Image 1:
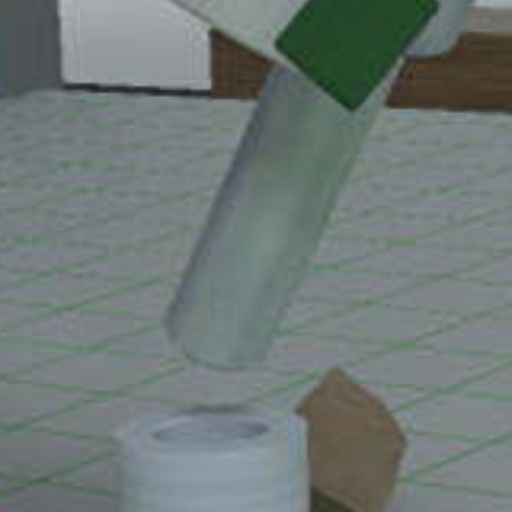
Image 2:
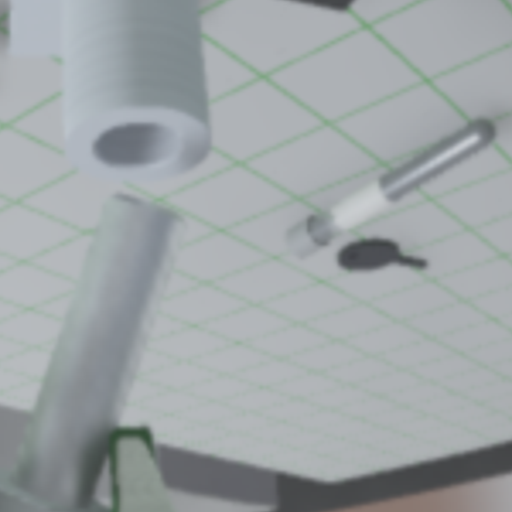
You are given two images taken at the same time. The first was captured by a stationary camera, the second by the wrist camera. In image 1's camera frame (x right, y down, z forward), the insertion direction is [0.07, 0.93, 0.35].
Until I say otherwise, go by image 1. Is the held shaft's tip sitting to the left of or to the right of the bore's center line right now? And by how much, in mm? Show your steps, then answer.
Tip at x=211, y=344, bore at x=210, y=428
Gap along the axis ≈ 13.0 mm
Pushed straight in, it lands at x=214, y=425
Its miss has a component of 4.9 px to the right
Scale that way ≈ 6.37 px/mm
Offset = 4.9 / 6.37 = 0.8 mm
Answer: 0.8 mm right
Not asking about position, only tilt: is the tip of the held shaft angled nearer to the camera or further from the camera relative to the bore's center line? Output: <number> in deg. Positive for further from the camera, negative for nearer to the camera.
19
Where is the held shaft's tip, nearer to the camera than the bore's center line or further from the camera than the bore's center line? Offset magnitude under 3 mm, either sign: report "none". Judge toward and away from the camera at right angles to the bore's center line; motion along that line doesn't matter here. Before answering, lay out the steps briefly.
Image 1: tip at x=211, y=344, bore at x=210, y=428
Image 2: tip at x=148, y=205, bore at x=138, y=147
Let g be the gap along the axis, d the offset away from image 1's camera, and s the offset to the right in image 1
s ≈ 0.8 mm
In image 1 it looks 13.0 mm out along the axis: 0.97 g + 0.24 d = 13.0
In image 2 it looks 1.5 mm across the axis (right is positive): 0.98 d - 0.21 s = 1.5
Solving: g = 13.0 mm, d = 1.7 mm
Answer: none
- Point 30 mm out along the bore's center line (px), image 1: x=202, y=239
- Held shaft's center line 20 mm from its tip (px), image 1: x=259, y=238
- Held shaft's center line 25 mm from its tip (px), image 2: x=108, y=324
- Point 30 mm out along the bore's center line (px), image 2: x=144, y=281
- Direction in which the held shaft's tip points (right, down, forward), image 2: [0.33, -0.95, 0.01]
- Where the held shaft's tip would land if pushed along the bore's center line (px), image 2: x=145, y=149
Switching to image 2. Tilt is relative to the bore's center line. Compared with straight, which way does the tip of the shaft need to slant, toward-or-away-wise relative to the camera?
Away from the camera
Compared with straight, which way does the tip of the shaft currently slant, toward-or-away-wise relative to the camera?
Toward the camera
